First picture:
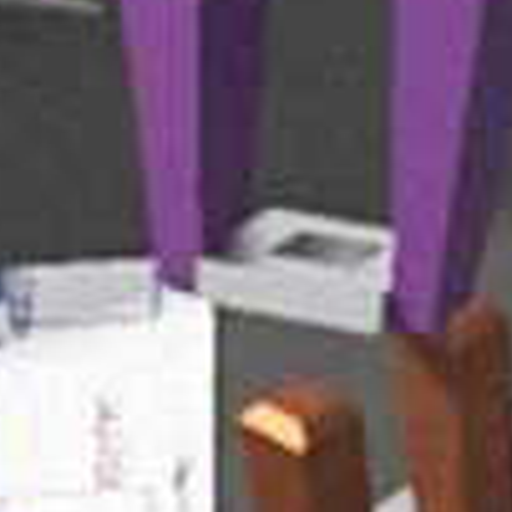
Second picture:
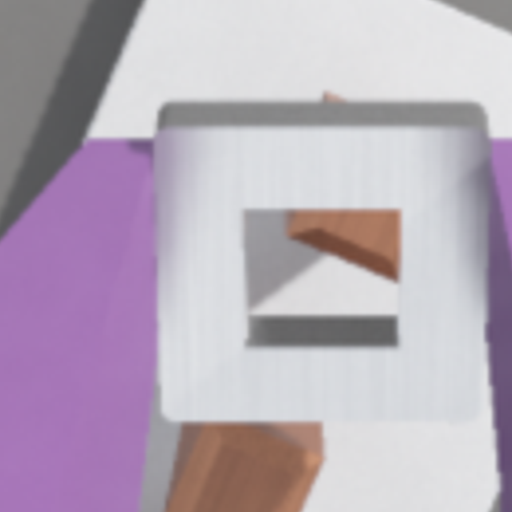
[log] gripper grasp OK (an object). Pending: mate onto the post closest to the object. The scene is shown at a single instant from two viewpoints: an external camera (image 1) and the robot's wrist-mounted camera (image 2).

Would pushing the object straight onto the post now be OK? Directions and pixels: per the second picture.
Not yet. Swing the object's tail end 19 degrees toward the top of the picture, pivoting on its leading end. Roll it 24 degrees clockwise, as seen from its tail end. Move the object 4 mm right and 1 mm toward the top of the picture. Then slide it straight on.
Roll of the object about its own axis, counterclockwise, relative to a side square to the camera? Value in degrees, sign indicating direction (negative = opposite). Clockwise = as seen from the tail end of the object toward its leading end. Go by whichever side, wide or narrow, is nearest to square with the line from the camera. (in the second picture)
0
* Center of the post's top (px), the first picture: (300, 401)
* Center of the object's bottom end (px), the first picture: (324, 292)
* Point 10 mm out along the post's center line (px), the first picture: (292, 338)
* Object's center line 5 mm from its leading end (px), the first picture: (326, 254)
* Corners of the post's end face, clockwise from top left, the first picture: (261, 404), (300, 379), (338, 399), (299, 424)
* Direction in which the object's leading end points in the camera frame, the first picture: [-0.14, 0.93, 0.35]
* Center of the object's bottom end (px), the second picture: (322, 247)
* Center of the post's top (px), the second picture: (370, 206)
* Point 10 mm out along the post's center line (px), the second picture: (375, 218)
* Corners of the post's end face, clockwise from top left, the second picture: (349, 153), (423, 185), (391, 259), (317, 227)
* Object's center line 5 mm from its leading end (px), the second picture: (322, 275)
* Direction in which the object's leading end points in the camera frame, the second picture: [-0.01, -0.43, 0.90]
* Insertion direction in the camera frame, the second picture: [-0.03, -0.11, 0.99]
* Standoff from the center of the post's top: 17 mm
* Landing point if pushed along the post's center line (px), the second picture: (318, 223)
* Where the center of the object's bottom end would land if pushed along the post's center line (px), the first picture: (336, 401)
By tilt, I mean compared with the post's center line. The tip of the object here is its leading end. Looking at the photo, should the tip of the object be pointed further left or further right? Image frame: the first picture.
It should be pointed further right.
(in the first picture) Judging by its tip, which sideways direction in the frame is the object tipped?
Left
